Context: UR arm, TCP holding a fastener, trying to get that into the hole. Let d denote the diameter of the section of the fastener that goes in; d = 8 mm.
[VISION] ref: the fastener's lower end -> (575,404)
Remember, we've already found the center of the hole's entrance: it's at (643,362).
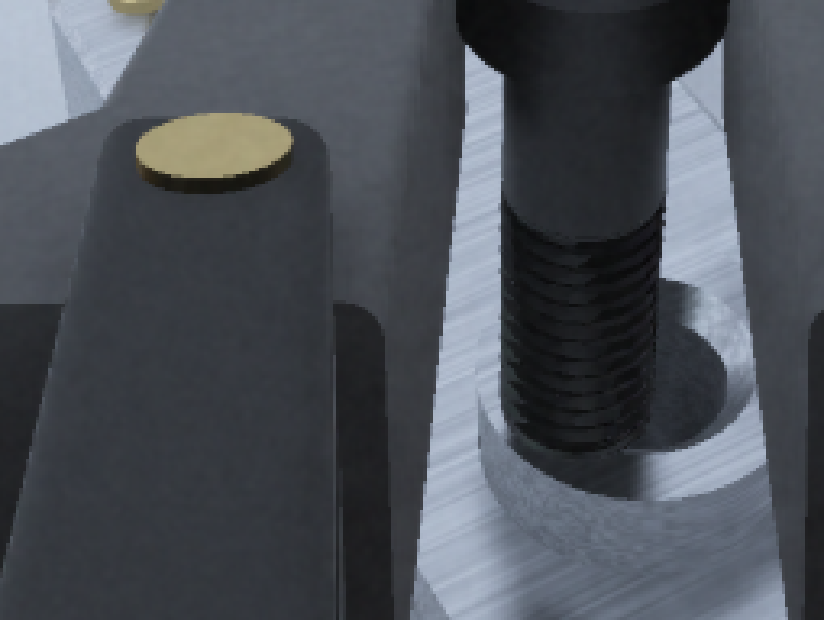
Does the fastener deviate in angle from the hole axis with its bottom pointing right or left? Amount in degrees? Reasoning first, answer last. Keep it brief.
Bottom at (575,404)
20 mm back along its center line: (585,119)
If it were straight, that would be at (571,121)
The difference has a component of 14.6 px right
At about 21.67 px/mm, that's 14.6 / 21.67 = 0.7 mm
Its back end leans asin(0.7 / 20) = 2° that way, so its bottom points left
=> left, 2°
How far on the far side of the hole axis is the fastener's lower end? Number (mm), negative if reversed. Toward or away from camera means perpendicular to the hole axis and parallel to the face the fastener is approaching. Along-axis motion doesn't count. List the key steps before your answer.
Bottom at (575,404), hole at (643,362)
Gap along the axis ≈ 1.4 mm
Pushed straight in, it lands at (576,421)
Its miss has a component of 59.3 px toward the camera
Scale that way ≈ 15.22 px/mm
Offset = 59.3 / 15.22 = 3.9 mm
=> -3.9
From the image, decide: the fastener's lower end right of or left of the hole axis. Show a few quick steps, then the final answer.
Bottom at (575,404), hole at (643,362)
Gap along the axis ≈ 1.4 mm
Pushed straight in, it lands at (576,421)
Its miss has a component of 67.9 px left
Scale that way ≈ 19.32 px/mm
Offset = 67.9 / 19.32 = 3.5 mm
=> left
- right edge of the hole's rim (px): (728,362)
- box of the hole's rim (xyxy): [559, 298, 728, 429]
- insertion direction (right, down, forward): [0.02, 0.79, 0.61]
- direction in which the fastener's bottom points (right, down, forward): [-0.01, 0.80, 0.60]
